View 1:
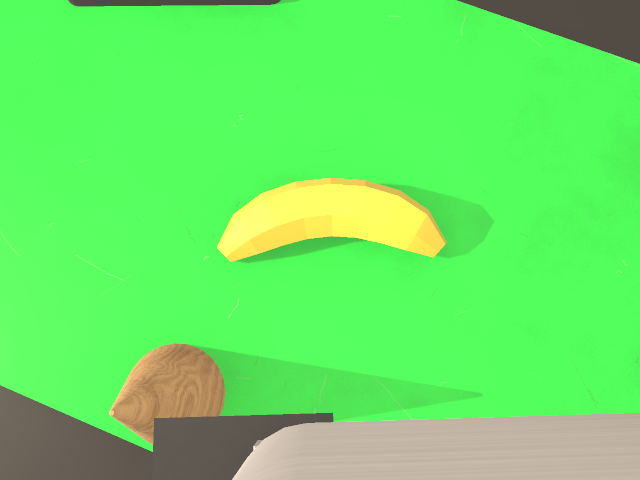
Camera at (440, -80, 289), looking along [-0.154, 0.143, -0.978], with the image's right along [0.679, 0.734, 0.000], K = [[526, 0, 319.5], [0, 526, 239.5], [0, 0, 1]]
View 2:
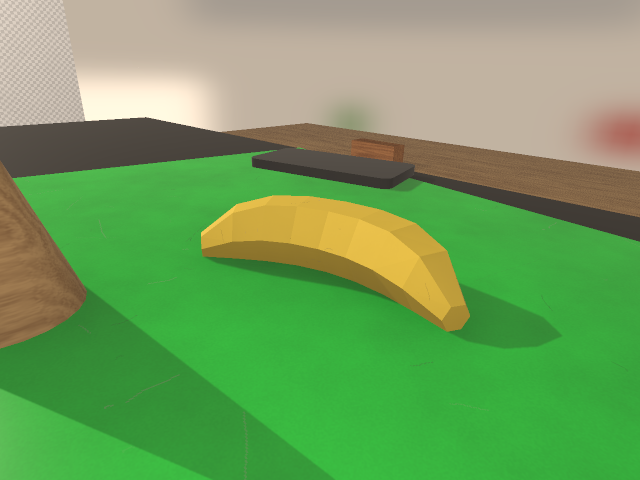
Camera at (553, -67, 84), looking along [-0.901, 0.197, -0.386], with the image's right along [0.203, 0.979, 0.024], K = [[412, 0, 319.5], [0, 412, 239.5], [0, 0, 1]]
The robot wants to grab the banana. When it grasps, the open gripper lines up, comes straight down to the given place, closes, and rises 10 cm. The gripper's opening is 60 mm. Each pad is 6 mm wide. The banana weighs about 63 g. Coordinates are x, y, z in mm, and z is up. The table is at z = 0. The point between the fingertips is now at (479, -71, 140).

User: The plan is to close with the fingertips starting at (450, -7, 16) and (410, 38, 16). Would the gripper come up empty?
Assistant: Yes
